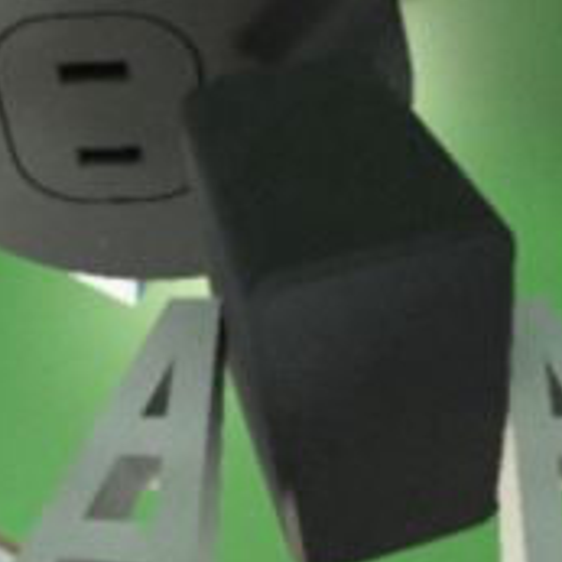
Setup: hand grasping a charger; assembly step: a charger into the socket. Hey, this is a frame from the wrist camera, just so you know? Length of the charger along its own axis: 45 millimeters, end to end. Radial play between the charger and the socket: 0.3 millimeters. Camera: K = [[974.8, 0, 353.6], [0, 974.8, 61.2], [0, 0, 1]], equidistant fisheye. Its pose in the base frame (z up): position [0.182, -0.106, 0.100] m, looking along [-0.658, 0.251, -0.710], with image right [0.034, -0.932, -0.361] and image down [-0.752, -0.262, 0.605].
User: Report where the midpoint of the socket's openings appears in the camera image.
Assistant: (102, 116)
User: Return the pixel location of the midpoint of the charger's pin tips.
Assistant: (250, 128)
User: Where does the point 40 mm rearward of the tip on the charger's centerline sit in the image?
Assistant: (374, 381)
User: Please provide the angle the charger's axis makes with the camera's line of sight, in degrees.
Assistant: 31°
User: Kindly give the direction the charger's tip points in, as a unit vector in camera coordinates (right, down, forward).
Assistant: [-0.31, -0.40, 0.86]
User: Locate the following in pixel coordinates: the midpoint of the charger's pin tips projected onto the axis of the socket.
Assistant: (100, 133)
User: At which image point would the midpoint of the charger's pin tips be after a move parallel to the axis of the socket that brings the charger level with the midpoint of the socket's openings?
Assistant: (249, 111)
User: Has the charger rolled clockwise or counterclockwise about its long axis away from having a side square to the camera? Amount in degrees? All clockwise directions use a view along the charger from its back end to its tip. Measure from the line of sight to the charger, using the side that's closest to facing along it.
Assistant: clockwise, 15°
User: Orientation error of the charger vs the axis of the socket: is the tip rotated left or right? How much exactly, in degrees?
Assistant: left, 10°
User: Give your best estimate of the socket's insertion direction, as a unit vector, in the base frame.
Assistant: [0.00, 0.45, -0.89]
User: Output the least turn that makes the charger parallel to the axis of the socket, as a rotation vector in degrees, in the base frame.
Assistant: [-12, -14, -7]
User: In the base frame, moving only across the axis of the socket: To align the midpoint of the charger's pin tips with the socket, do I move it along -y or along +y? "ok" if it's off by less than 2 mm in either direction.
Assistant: +y
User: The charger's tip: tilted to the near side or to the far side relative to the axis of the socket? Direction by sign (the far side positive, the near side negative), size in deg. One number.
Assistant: 18
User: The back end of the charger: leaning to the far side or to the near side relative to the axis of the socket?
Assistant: near side
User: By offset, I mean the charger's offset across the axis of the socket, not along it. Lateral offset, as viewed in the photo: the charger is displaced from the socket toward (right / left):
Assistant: Right
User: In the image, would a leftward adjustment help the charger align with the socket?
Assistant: Yes
